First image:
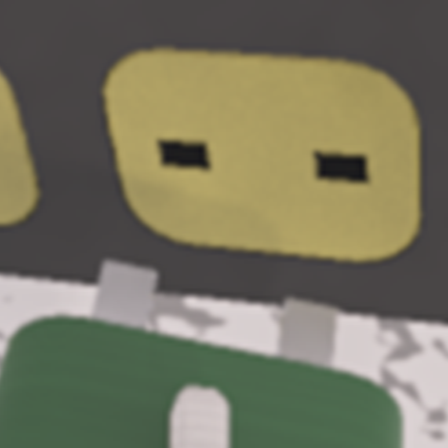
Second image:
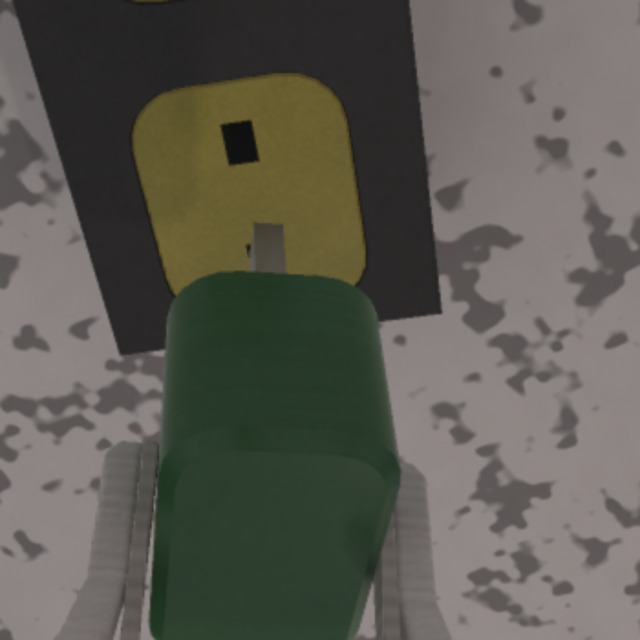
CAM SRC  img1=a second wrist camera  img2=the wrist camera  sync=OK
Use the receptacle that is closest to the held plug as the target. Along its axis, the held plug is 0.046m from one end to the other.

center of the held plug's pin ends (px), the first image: (219, 293)
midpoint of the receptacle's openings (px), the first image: (261, 160)
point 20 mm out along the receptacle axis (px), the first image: (223, 263)
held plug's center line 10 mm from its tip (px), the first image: (208, 354)
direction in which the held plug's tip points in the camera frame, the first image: [0.14, -0.69, 0.71]
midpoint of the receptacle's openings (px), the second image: (252, 204)
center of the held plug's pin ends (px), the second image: (257, 299)
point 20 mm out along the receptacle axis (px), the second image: (248, 269)
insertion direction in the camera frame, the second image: [0.01, -0.54, 0.84]
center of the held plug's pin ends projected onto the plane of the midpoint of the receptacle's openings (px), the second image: (262, 210)
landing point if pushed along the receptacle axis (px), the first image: (270, 154)

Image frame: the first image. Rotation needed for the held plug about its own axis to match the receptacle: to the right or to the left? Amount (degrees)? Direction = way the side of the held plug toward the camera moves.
left, 16°

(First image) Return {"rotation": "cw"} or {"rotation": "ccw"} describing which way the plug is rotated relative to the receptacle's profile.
{"rotation": "cw"}

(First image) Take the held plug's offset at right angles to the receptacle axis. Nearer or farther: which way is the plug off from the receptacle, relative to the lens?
Nearer

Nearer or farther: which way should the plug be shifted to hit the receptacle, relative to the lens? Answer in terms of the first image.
Farther

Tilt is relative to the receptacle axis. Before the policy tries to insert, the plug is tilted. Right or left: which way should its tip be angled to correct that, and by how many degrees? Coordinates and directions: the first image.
Right, 7 degrees

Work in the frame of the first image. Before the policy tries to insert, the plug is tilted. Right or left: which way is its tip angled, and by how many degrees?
Left, 7 degrees

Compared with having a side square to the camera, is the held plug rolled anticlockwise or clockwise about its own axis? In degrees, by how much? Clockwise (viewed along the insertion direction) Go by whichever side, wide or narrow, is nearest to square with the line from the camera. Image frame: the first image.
clockwise, 2°

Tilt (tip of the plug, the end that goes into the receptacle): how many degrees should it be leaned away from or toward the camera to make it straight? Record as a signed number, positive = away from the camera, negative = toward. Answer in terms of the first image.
-4°

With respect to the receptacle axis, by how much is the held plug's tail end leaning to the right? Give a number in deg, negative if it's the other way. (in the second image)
+3

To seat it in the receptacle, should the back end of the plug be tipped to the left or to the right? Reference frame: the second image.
left
